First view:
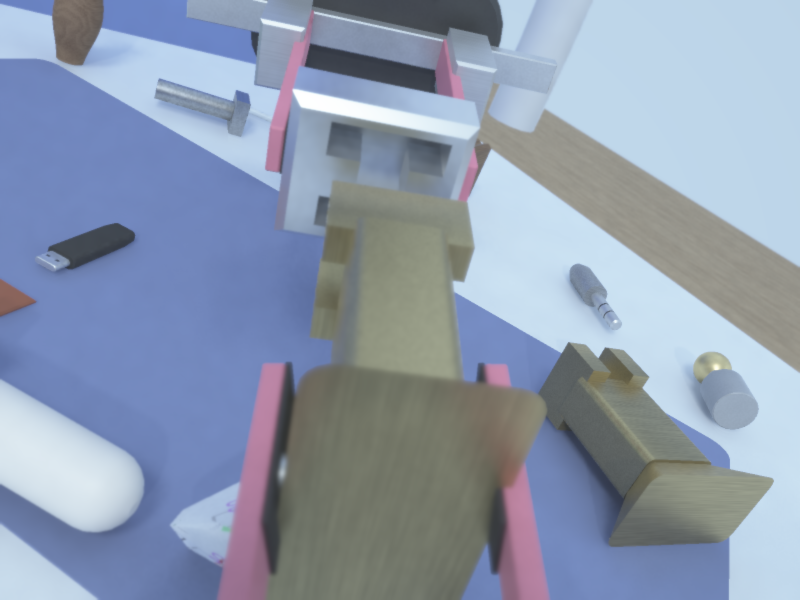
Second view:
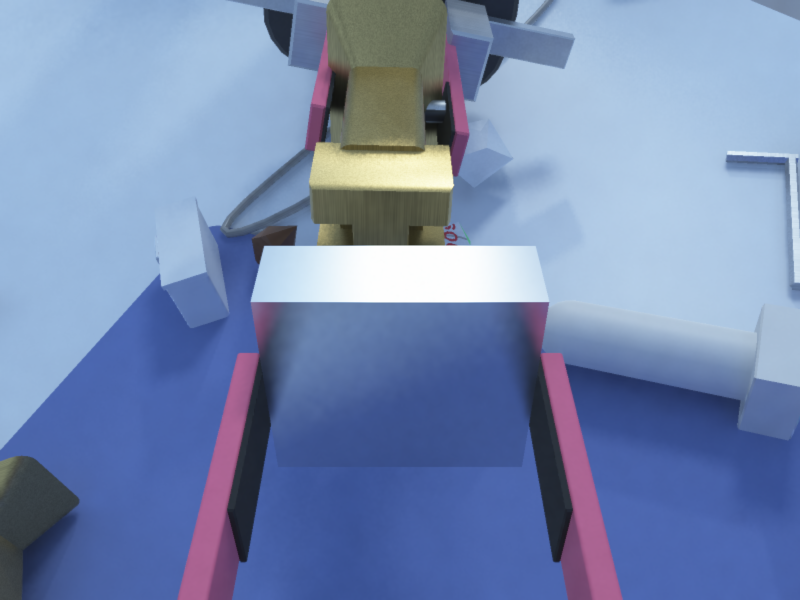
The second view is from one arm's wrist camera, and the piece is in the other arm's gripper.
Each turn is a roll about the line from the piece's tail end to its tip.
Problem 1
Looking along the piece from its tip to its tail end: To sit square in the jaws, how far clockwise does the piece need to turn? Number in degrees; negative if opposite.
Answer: 10

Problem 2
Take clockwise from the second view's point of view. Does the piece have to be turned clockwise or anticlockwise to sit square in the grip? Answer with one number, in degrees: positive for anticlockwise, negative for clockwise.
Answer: -10

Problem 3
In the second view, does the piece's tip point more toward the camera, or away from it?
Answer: Toward

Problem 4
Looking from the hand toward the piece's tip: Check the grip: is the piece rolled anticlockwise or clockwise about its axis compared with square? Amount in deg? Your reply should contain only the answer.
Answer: Clockwise, 10°

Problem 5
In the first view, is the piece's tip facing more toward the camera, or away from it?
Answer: Away
